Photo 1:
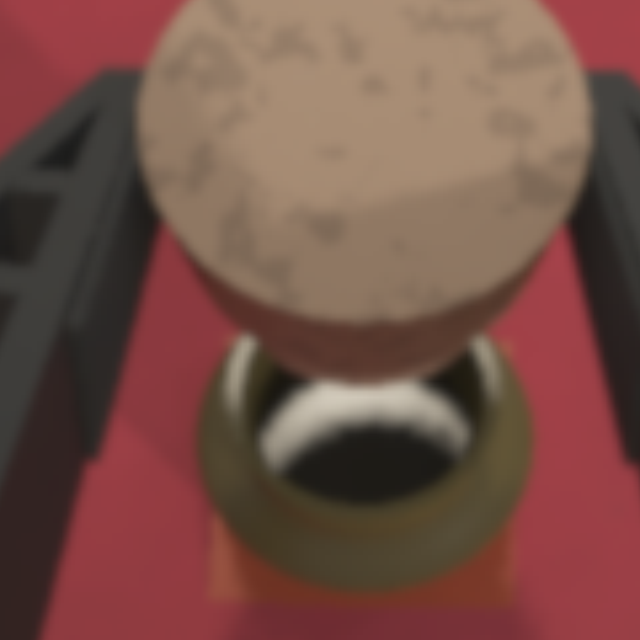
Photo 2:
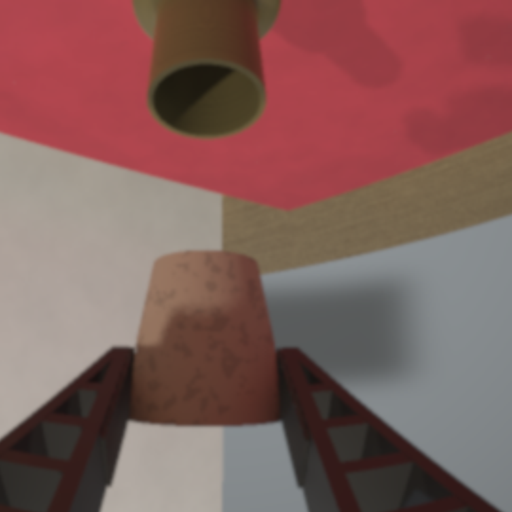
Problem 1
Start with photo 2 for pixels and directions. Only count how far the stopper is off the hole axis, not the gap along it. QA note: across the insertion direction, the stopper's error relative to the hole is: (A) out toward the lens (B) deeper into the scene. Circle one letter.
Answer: B
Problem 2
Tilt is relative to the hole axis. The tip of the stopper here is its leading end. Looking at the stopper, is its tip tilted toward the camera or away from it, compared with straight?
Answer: toward
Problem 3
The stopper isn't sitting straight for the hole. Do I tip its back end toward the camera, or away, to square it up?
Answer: Toward
